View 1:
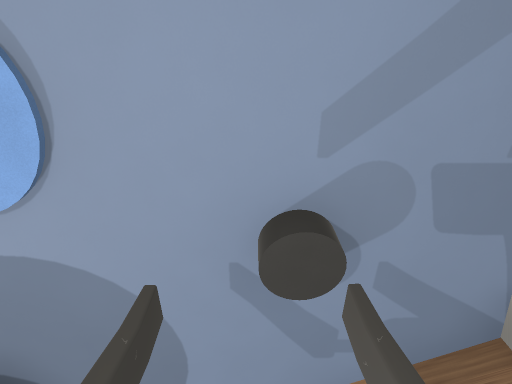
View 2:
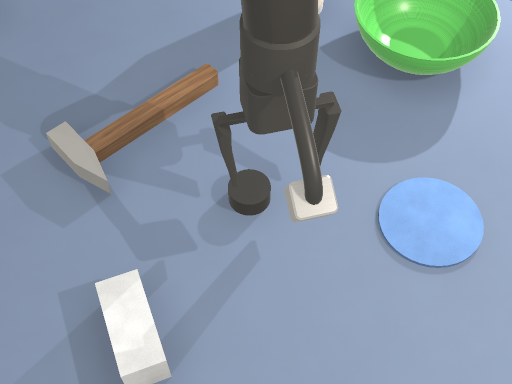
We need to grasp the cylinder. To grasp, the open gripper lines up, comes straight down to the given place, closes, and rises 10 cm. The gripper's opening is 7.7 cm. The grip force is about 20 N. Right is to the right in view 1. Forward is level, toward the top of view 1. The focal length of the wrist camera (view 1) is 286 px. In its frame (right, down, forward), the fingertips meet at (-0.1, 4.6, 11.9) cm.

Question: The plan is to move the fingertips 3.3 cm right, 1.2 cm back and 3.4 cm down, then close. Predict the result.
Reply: It's held firmly, and lifts cleanly.

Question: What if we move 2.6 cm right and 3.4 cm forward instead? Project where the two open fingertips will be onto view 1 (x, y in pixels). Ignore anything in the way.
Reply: (219, 234) and (429, 234)

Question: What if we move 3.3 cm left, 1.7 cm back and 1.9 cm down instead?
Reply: (110, 298) and (264, 297)

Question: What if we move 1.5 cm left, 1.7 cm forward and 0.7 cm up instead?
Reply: (108, 285) and (317, 283)

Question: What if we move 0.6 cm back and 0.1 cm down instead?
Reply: (163, 310) and (342, 309)

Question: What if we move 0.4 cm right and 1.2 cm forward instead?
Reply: (165, 280) and (359, 279)

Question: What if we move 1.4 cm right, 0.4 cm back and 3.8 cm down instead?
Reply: (206, 251) and (348, 250)

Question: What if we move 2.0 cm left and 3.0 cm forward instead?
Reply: (92, 244) and (301, 243)
